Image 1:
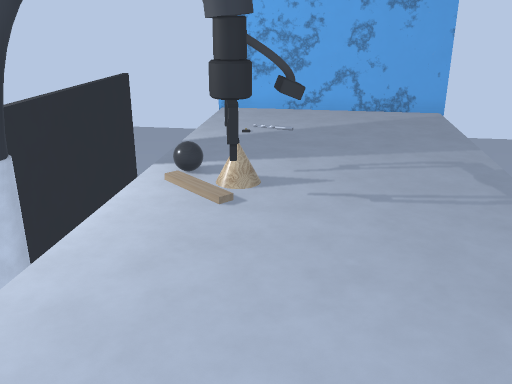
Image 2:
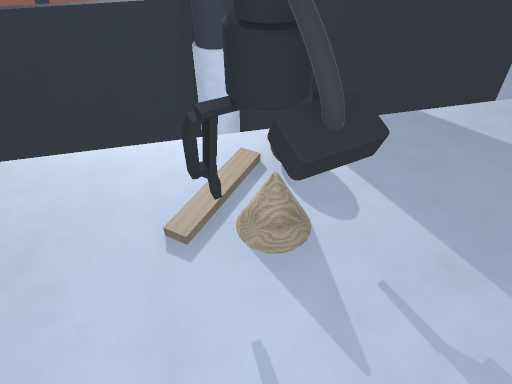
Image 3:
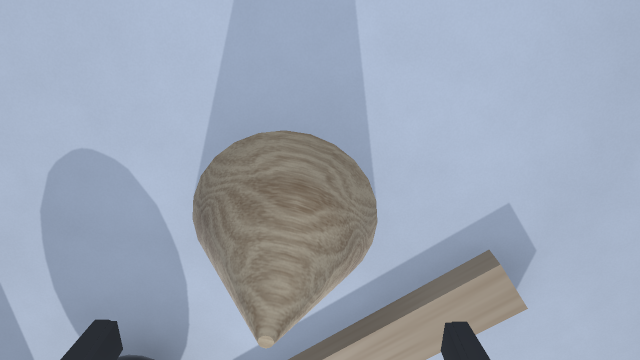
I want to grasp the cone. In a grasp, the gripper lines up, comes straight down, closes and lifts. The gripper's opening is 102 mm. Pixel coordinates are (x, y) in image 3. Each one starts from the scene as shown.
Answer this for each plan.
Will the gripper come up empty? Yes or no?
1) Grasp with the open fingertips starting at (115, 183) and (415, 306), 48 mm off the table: Yes
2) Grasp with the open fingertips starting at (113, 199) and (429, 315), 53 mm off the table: Yes
